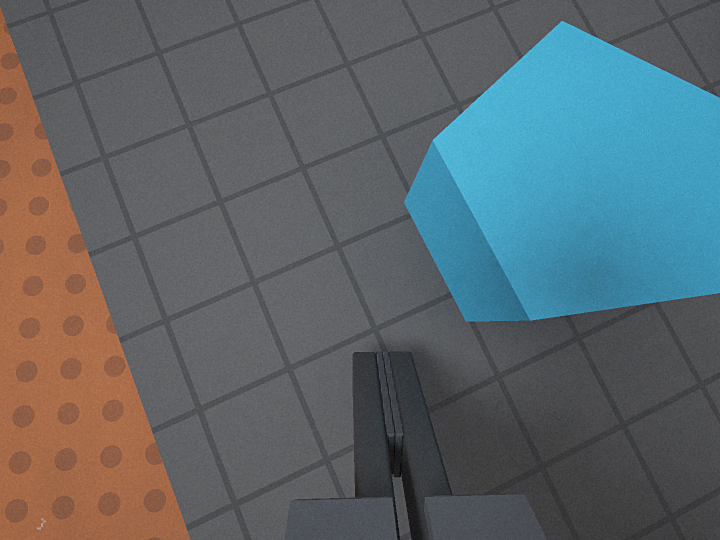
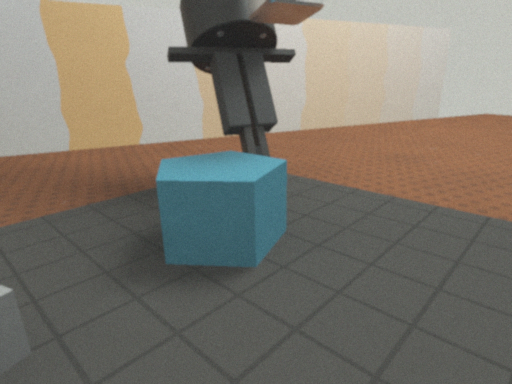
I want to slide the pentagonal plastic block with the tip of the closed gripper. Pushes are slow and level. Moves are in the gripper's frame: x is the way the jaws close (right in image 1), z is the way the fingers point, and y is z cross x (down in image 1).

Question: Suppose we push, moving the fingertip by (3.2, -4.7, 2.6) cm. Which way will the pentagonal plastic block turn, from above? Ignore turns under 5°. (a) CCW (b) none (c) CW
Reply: c

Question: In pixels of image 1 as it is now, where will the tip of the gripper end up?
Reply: (475, 195)

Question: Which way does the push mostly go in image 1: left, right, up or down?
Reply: up
